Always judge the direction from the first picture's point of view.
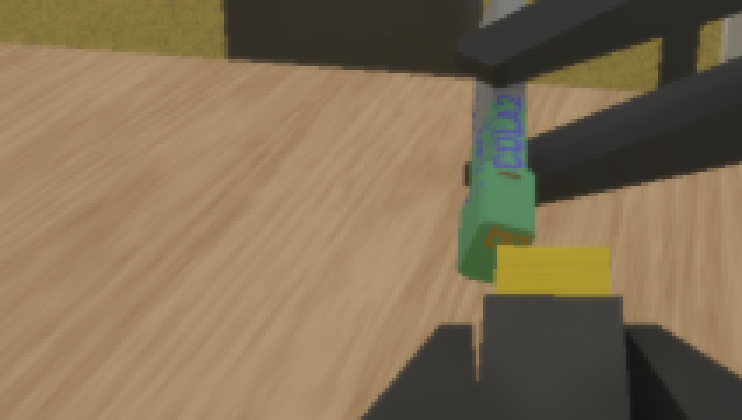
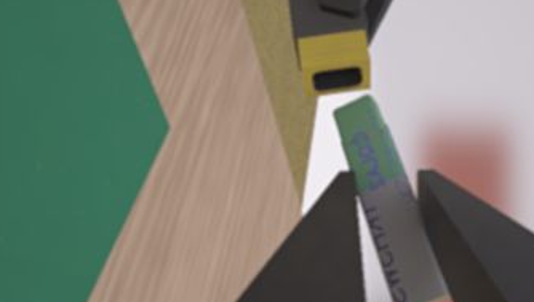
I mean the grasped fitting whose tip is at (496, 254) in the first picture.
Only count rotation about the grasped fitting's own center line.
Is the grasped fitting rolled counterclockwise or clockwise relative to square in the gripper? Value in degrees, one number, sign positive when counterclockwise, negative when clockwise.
-21.4
